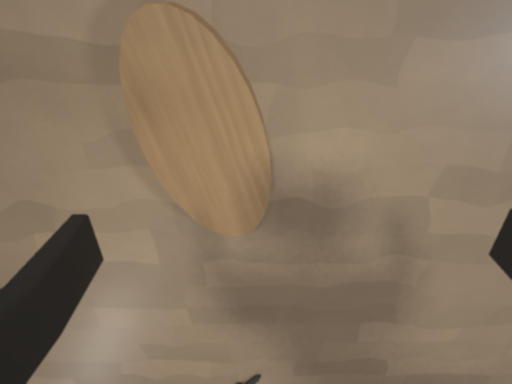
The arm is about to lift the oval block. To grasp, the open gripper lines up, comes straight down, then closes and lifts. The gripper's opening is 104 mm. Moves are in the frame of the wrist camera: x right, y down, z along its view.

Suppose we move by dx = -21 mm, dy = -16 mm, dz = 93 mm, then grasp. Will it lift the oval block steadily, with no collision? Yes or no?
Yes

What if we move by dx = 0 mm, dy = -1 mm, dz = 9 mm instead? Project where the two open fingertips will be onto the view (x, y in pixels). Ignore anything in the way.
[111, 231] and [476, 226]

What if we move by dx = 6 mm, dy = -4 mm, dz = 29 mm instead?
[154, 215] and [453, 210]

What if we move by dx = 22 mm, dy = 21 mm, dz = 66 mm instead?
[213, 263] and [438, 260]
